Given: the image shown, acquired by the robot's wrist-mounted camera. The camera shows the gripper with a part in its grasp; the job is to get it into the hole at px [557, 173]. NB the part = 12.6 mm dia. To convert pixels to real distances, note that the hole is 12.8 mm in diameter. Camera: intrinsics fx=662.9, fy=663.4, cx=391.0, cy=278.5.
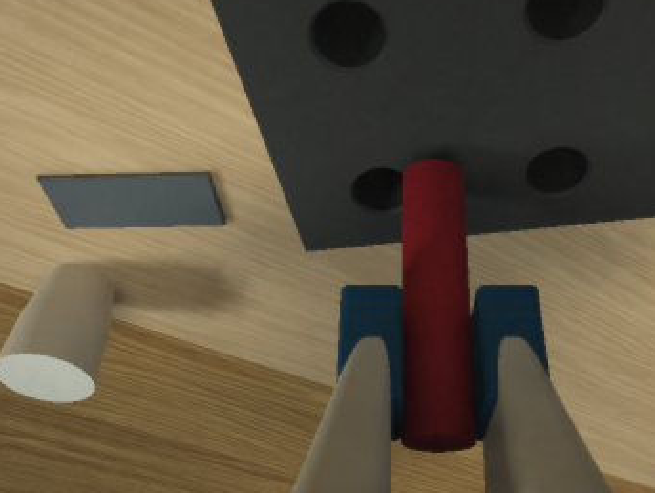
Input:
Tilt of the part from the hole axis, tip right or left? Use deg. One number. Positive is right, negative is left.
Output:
3
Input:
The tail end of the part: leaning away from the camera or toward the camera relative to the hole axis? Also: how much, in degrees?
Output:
11° away
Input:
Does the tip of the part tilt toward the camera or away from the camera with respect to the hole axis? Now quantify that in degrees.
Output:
11° toward
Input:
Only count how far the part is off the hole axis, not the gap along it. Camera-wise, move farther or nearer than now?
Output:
Farther
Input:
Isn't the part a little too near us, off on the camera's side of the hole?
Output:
Yes
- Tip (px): x=433, y=177
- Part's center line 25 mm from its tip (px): x=435, y=286
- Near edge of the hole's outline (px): x=555, y=150
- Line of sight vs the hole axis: 43°
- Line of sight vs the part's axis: 54°
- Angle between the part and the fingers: 5°
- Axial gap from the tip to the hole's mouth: 3.3 mm
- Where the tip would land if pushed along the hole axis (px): x=432, y=167
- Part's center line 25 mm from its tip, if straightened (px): x=438, y=271
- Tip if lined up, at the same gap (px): x=559, y=184
